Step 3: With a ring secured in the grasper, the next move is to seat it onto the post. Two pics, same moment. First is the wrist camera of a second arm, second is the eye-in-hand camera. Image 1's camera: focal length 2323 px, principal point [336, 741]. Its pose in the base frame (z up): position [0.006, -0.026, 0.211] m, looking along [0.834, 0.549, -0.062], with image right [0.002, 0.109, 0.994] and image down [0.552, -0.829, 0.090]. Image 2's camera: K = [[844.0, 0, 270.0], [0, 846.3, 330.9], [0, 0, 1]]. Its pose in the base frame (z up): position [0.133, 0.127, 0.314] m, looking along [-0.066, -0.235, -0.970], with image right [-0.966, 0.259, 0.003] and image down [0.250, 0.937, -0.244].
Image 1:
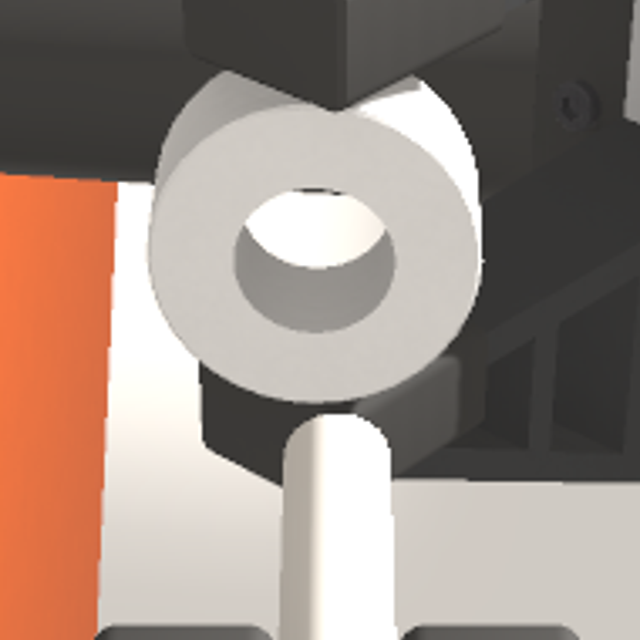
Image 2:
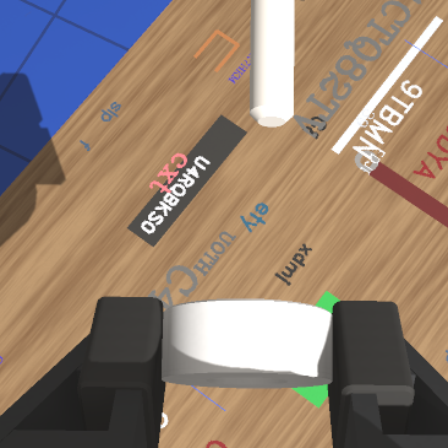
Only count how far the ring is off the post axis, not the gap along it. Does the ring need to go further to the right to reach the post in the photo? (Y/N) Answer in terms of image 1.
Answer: Y
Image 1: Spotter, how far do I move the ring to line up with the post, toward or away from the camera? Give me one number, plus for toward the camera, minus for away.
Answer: +3 mm
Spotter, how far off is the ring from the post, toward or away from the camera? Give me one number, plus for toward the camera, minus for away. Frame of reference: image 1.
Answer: -3 mm
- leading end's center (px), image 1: [314, 262]
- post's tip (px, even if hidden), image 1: [336, 447]
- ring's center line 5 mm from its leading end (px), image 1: [315, 228]
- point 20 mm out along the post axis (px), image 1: [336, 283]
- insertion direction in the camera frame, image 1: [0.00, 0.66, -0.75]
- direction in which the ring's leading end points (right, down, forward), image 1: [-0.01, 0.65, -0.76]
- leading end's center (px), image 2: [247, 314]
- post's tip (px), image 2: [271, 121]
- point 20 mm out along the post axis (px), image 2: [270, 254]
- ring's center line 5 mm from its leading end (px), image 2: [247, 348]
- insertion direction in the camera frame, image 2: [0.01, -0.99, 0.14]
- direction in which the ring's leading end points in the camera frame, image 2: [0.01, -0.99, 0.15]
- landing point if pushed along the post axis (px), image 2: [250, 125]
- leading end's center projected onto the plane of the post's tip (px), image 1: [311, 488]
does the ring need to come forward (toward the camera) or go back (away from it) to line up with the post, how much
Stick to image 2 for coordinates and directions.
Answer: forward, 2 mm
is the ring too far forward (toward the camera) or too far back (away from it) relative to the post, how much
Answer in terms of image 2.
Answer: too far back, 2 mm
